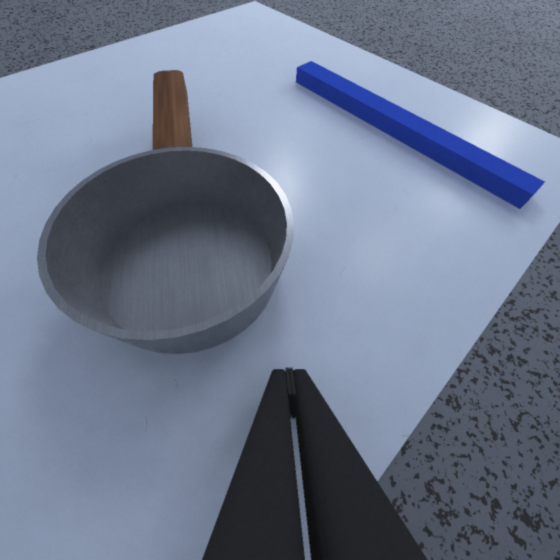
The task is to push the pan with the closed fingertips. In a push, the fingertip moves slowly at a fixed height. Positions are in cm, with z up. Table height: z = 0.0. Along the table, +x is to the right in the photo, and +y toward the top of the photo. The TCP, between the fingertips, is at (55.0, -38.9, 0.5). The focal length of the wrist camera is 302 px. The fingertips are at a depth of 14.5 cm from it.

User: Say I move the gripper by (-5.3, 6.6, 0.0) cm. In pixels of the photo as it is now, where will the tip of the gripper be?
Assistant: (197, 262)

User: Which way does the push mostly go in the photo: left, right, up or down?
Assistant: up

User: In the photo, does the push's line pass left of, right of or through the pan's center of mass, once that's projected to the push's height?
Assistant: Through it

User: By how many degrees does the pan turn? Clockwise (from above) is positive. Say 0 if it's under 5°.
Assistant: 0
